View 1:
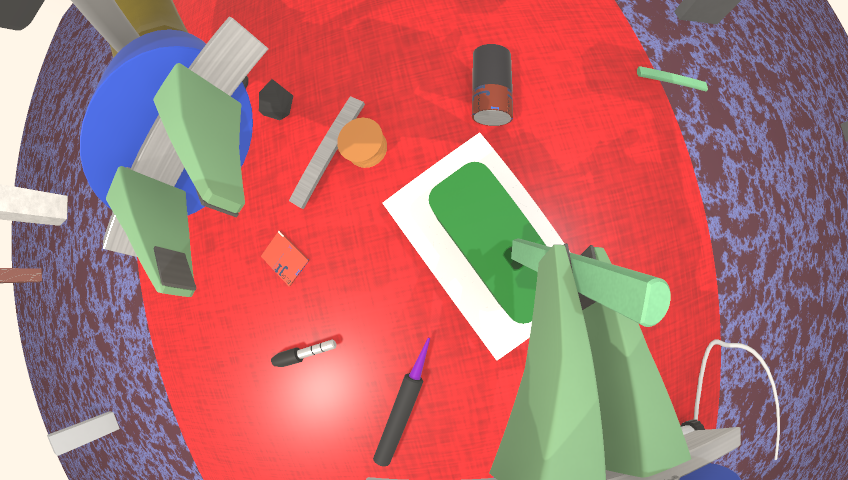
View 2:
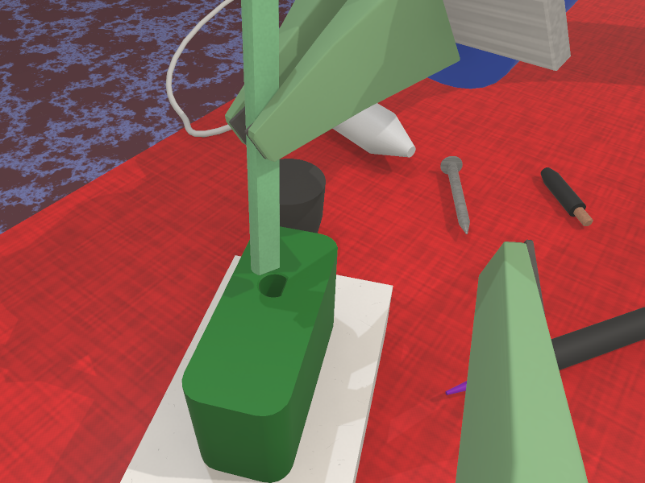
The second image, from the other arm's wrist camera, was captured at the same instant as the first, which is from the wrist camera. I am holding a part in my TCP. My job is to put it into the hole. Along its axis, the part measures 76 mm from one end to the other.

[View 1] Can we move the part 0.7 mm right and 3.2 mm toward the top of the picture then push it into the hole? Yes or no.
No. That move goes the wrong way. Tilt the part's back end 8 deg left and 8 deg toward the top of the picture, pivoting on its tip. Turn it 40 deg counterclockwise, as seen from its back end. Shift the part 0.7 mm right and 3.2 mm toward the bottom of the picture. Then slide it straight in.
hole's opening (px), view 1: (514, 257)
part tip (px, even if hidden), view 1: (517, 249)
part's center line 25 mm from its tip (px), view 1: (542, 259)
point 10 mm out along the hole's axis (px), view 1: (519, 258)
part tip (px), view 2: (265, 268)
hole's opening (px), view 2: (274, 284)
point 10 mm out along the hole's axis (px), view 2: (272, 262)
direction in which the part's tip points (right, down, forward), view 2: [-0.04, 0.85, 0.53]
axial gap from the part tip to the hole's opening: 9.8 mm
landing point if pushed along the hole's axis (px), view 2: (267, 290)
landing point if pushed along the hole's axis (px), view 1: (513, 250)
